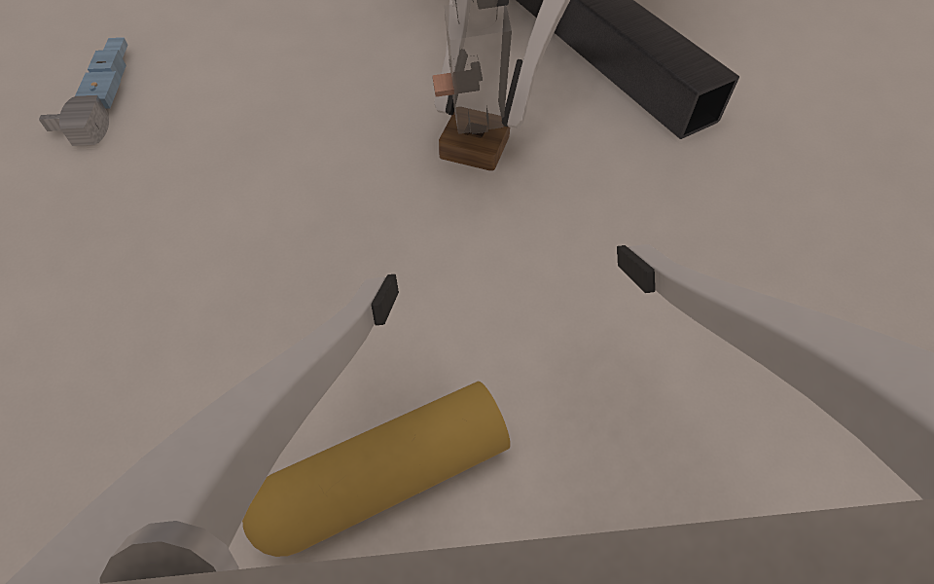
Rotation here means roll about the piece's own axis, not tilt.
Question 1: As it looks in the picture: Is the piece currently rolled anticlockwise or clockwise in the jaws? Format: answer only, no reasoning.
Anticlockwise

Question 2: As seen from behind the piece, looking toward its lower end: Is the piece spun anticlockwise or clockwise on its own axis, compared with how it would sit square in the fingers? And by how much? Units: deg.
26° anticlockwise

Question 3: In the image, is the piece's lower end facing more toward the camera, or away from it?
Away

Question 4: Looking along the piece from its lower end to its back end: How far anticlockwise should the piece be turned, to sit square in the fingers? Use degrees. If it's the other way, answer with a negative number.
26

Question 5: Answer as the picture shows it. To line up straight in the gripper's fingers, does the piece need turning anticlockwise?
No
